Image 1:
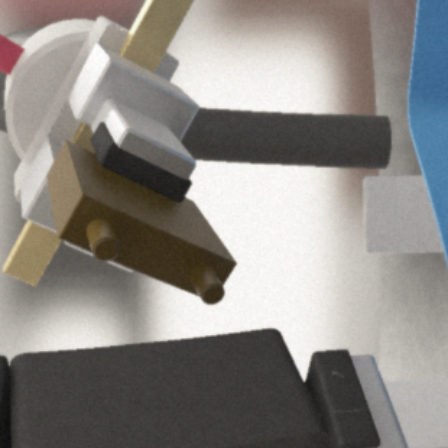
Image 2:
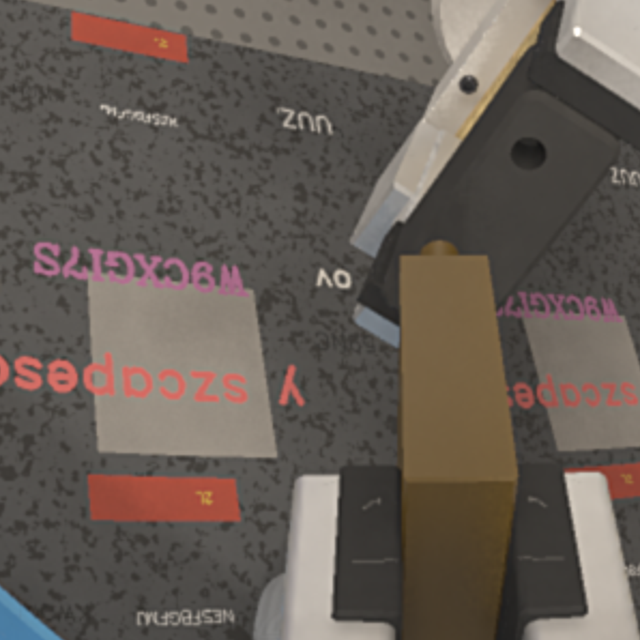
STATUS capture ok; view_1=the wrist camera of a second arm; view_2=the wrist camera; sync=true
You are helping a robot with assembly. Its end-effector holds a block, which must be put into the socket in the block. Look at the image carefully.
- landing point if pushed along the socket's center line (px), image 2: (454, 249)
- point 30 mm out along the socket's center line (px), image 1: (118, 269)
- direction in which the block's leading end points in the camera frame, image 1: [0.15, 0.25, -0.96]
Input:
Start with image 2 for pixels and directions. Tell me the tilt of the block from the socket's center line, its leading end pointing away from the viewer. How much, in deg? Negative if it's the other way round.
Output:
-3
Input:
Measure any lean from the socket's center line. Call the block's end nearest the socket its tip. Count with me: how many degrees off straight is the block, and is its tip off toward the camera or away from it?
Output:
3 degrees, toward the camera.
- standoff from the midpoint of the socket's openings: 26.4 mm
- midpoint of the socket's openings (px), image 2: (484, 213)
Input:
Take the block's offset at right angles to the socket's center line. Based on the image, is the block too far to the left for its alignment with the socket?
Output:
Yes
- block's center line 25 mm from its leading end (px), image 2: (442, 436)
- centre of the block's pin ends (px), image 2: (436, 328)
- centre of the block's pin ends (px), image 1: (161, 274)
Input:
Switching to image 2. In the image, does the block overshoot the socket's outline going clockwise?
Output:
No.
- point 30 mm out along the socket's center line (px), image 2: (466, 302)
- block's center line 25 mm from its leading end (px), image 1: (140, 229)
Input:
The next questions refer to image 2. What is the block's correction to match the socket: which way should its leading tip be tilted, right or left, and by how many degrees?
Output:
Right, 10 degrees
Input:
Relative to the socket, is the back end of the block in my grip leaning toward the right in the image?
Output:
Yes
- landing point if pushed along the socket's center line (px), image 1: (187, 357)
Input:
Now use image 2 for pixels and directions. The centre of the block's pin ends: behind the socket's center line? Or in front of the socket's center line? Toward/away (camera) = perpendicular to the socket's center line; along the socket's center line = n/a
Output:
behind
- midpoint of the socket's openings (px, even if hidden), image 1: (140, 363)
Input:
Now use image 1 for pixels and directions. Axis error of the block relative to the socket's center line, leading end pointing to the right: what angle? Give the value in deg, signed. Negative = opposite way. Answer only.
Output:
4
